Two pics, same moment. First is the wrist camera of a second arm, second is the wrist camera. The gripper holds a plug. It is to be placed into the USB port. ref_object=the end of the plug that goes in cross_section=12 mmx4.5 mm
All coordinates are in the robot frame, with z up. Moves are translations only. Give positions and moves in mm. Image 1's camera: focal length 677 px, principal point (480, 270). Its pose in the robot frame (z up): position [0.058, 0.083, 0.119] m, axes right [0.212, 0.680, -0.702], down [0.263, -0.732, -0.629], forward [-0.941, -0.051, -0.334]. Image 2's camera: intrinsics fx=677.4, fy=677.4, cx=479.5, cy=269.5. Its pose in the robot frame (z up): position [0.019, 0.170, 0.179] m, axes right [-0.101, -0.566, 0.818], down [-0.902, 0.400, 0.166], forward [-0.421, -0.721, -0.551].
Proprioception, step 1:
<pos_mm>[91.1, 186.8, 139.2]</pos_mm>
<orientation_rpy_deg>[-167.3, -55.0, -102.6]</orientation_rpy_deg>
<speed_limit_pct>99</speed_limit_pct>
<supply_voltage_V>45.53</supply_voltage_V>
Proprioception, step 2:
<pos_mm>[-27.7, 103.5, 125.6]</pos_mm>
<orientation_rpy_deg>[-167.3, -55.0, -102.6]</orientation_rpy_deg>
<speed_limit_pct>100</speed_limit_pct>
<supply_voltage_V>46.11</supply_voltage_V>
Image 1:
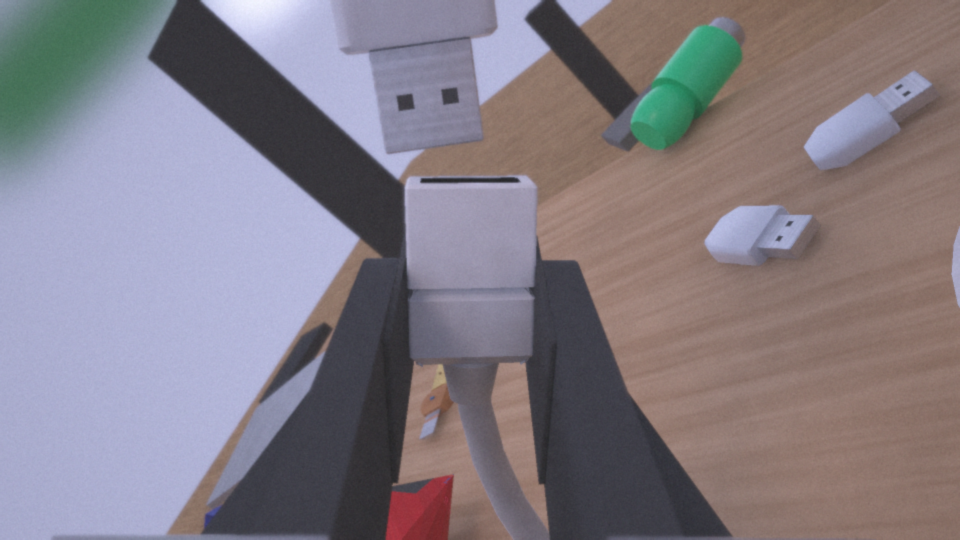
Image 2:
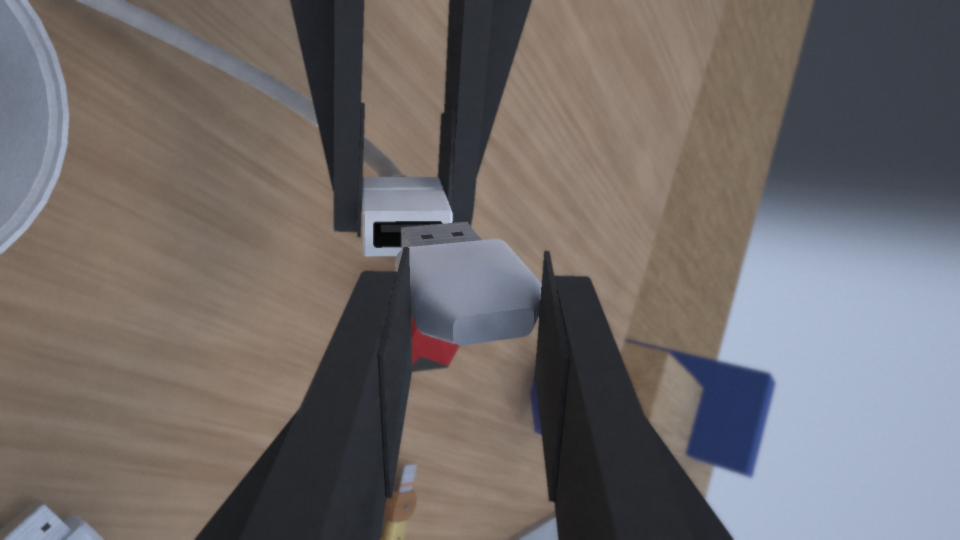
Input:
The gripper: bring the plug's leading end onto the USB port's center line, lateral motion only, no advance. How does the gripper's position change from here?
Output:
[-0.7, 3.2, -3.3]
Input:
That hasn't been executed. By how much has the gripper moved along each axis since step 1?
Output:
[-118.8, -83.3, -13.6]
